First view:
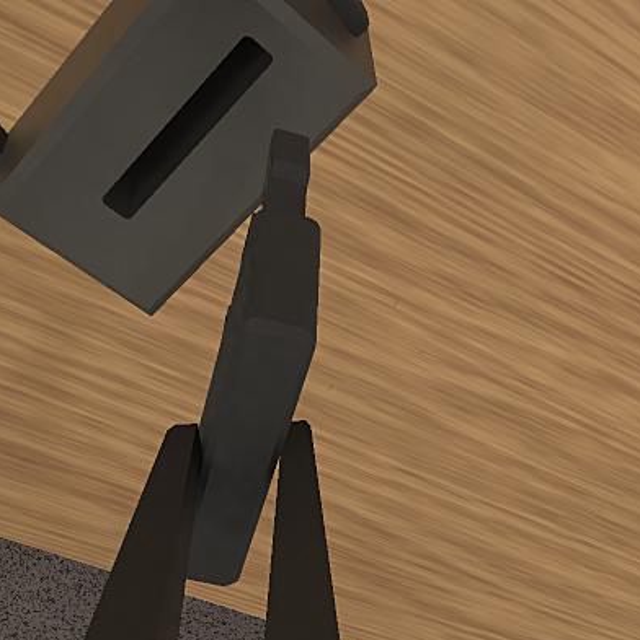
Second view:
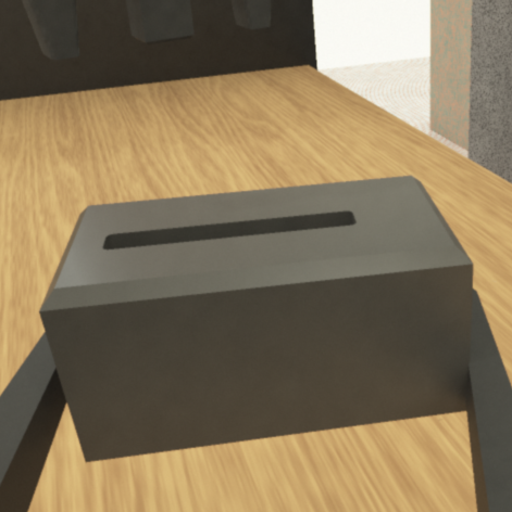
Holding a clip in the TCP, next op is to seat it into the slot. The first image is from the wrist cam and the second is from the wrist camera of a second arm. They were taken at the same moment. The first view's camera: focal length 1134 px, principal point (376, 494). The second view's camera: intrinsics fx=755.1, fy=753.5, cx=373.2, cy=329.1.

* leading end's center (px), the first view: (264, 236)
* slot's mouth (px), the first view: (184, 132)
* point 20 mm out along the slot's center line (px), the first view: (177, 197)
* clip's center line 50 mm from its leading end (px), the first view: (238, 469)
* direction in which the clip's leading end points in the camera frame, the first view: [-0.01, -0.69, 0.72]
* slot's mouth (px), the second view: (231, 229)
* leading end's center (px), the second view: (163, 38)
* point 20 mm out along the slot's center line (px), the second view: (212, 96)
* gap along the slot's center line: 26.0 mm
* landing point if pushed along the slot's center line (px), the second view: (192, 206)
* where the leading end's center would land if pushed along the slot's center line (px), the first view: (264, 149)
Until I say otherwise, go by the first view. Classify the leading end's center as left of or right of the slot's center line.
right
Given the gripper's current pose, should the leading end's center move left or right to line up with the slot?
left
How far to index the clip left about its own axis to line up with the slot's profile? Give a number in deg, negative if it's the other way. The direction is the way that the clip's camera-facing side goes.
-27
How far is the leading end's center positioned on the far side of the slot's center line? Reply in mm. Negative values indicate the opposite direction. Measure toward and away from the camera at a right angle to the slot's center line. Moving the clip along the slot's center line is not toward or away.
1.6
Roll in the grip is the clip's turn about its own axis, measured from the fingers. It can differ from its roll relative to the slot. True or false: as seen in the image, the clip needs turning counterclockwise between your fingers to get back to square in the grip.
True
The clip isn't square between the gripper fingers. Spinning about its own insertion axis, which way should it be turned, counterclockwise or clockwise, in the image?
counterclockwise
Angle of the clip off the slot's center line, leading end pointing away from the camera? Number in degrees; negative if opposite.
0
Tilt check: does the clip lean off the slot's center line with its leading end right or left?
right
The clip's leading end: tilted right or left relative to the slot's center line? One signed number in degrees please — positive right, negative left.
4
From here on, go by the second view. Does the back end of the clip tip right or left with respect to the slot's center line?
right
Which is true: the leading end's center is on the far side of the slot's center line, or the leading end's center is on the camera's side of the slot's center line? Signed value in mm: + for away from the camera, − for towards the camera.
11.6
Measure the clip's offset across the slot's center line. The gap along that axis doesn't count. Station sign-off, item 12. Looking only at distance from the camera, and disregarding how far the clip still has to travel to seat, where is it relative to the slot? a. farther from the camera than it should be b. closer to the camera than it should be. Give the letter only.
a
